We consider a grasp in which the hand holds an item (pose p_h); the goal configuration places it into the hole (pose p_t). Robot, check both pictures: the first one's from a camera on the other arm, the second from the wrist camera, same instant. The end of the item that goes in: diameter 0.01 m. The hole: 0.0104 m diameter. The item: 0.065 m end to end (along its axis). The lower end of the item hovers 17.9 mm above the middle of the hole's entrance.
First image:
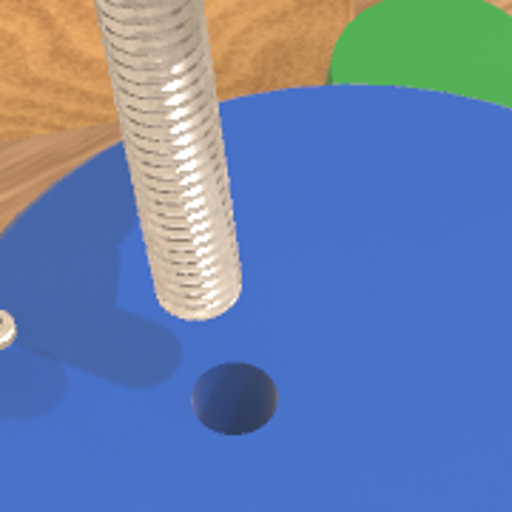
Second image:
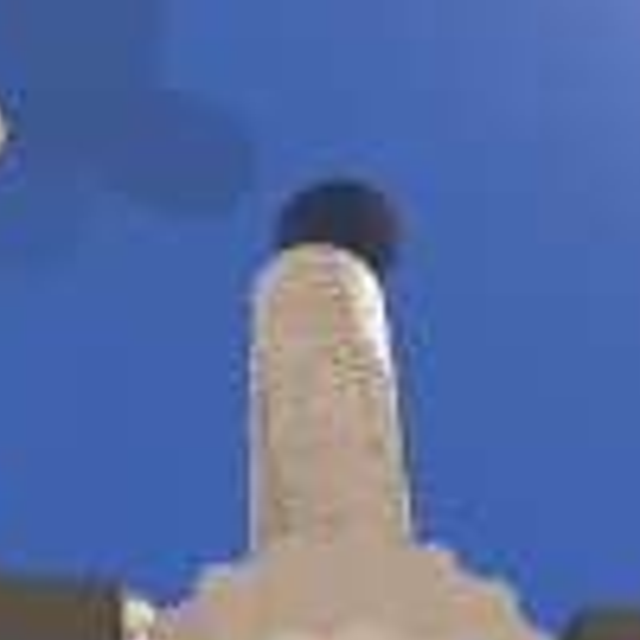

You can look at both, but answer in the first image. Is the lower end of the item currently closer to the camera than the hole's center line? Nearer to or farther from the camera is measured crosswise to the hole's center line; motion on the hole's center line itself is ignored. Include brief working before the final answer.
The first image: tip at (199, 287), hole at (234, 398)
The second image: tip at (315, 304), hole at (336, 240)
Let g be the gap along the axis, d the offset away from the first image's camera, and s the offset to the right in the first image
s ≈ -3.2 mm
In the first image it looks 12.4 mm out along the axis: 0.56 g + 0.83 d + 0.01 s = 12.4
In the second image it looks 4.1 mm out along the axis: 0.41 g - 0.89 d + 0.19 s = 4.1
Solving: g = 17.9 mm, d = 2.9 mm
Final answer: no

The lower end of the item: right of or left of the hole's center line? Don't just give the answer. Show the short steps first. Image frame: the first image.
Tip at (199, 287), hole at (234, 398)
Gap along the axis ≈ 17.9 mm
Pushed straight in, it lands at (206, 379)
Its miss has a component of 27.1 px left
Scale that way ≈ 8.37 px/mm
Offset = 27.1 / 8.37 = 3.2 mm
Final answer: left

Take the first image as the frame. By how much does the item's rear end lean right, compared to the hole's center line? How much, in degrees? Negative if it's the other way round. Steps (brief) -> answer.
Tip at (199, 287)
30 mm back along its center line: (164, 91)
If it were straight, that would be at (184, 95)
The difference has a component of 19.4 px left
At about 10.37 px/mm, that's 19.4 / 10.37 = 1.9 mm
Its rear end leans asin(1.9 / 30) = 4° that way, so its tip points right
Final answer: -4
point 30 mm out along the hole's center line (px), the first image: (226, 236)
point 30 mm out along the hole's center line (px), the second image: (378, 414)
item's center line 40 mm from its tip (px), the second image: (333, 580)
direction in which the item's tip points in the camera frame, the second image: [0.08, -0.49, 0.87]
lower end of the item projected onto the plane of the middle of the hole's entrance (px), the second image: (295, 209)

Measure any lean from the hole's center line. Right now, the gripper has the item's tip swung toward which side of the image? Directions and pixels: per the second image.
Right

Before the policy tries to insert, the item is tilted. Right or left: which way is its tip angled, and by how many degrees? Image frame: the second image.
Right, 3 degrees

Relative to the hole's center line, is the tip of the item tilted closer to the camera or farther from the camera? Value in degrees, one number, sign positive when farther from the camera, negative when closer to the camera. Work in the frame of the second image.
+2

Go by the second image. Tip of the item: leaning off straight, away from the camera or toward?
Away
